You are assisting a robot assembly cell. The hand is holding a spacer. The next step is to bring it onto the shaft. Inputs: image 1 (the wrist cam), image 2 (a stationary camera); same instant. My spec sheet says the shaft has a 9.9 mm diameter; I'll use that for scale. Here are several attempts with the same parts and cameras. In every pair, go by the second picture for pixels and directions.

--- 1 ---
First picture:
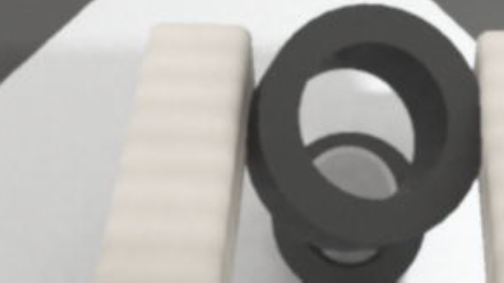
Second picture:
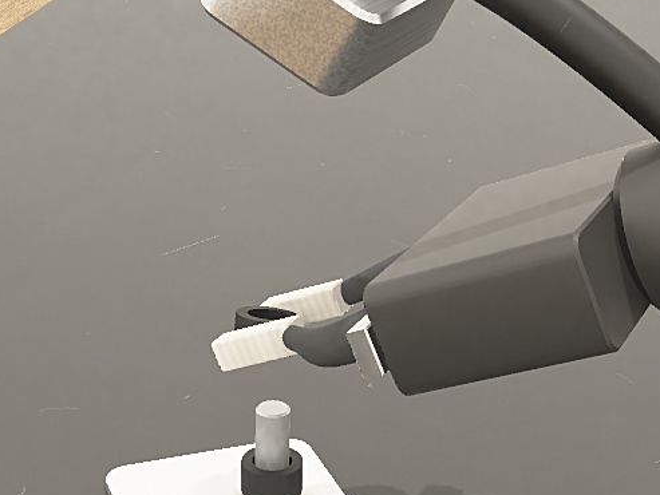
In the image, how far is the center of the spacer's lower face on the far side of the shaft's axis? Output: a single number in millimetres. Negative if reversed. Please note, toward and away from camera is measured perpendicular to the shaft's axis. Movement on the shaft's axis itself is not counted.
1.4
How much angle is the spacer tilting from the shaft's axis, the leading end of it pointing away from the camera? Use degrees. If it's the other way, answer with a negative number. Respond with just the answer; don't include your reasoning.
-11.4

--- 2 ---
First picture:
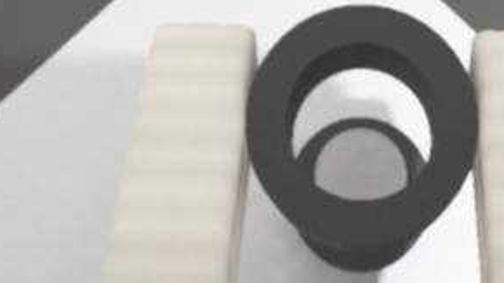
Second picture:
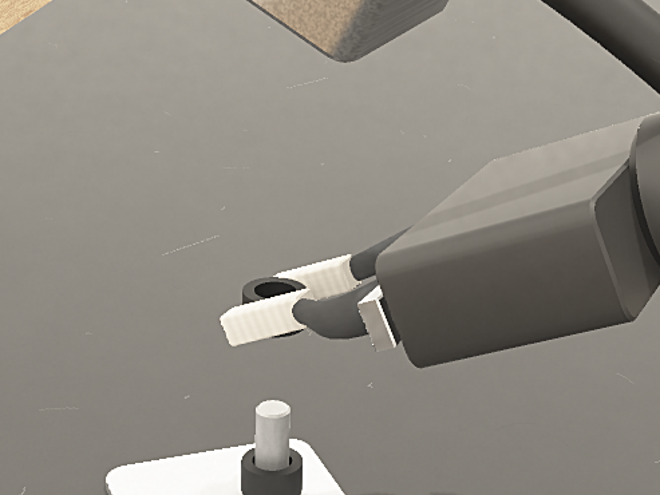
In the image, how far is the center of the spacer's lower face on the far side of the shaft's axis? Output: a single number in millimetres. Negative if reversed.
0.0
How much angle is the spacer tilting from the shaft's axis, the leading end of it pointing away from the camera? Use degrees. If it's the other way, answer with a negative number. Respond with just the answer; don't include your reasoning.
0.0

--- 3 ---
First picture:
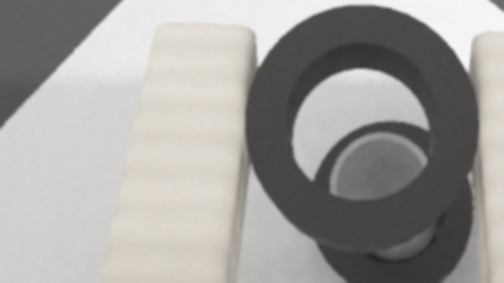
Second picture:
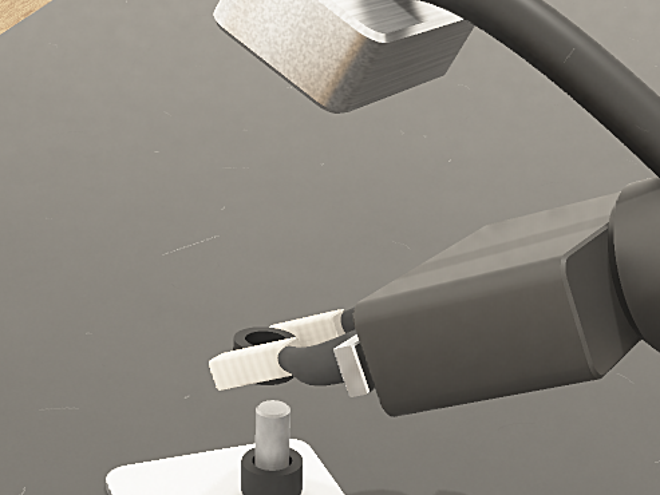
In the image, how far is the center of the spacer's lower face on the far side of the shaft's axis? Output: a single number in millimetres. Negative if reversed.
0.3
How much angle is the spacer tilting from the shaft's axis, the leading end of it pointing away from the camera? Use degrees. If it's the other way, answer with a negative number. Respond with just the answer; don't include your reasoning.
-3.5
